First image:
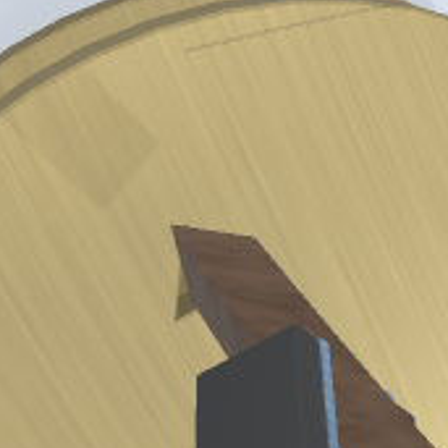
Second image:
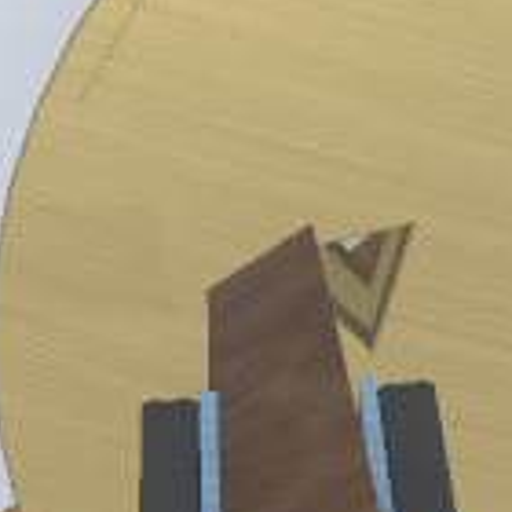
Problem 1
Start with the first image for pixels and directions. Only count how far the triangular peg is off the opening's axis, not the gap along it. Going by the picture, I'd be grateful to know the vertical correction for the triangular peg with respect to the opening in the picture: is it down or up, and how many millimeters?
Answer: Down, 5 mm

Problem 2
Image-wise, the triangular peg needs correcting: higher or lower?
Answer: Lower

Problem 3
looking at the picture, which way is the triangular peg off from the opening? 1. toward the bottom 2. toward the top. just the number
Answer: 2

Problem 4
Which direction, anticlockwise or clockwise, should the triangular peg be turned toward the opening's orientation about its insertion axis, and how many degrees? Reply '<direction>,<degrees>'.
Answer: clockwise,20

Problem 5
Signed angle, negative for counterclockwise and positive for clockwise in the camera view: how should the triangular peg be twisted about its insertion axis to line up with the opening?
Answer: 20°

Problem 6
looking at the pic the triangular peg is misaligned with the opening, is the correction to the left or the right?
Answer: to the right

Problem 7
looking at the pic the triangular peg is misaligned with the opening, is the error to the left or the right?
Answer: to the left

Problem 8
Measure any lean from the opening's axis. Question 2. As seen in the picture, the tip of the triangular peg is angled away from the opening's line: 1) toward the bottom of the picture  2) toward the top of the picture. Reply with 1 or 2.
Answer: 2

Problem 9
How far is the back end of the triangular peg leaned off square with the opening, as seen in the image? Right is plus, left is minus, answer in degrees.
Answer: 2°

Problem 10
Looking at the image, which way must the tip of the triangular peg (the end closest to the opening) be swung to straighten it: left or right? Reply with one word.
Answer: right

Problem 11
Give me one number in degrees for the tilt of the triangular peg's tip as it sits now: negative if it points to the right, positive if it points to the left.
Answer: +2°
